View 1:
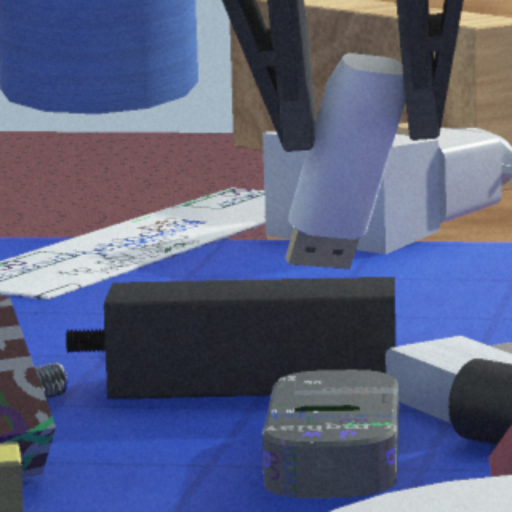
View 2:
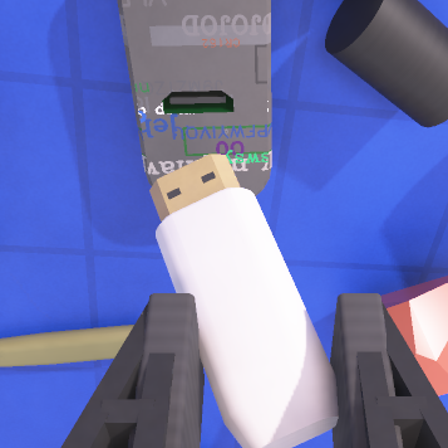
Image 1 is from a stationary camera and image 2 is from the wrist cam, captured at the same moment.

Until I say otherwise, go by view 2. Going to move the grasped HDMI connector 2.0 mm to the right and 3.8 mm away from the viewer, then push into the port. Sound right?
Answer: No. Tilt the grasped HDMI connector's tail end 18° to the left and 17° toward the viewer, pivoting on its leading end. Roll it 19° clockwise, as seen from its tail end. Then make that move, and push it straight in.

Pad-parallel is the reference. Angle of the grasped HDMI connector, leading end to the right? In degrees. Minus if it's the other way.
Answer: -20
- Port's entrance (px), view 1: x=327, y=408
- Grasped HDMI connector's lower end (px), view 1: x=316, y=262
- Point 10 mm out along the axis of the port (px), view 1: x=326, y=363
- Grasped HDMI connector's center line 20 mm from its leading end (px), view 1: x=339, y=182
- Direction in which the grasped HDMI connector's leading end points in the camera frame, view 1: [-0.28, 0.85, 0.45]
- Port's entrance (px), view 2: x=198, y=102
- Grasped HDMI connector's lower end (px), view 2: x=187, y=173
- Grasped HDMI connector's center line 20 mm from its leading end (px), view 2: x=227, y=270
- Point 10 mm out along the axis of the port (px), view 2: x=198, y=127
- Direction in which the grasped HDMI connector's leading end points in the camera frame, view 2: [-0.38, -0.84, 0.38]
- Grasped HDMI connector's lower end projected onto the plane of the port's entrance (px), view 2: x=188, y=84
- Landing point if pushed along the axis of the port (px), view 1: x=320, y=403

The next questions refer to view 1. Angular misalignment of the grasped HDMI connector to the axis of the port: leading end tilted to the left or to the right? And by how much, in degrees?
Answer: Left, 15°

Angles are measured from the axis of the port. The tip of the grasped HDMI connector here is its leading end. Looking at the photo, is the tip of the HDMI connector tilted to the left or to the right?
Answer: To the left.
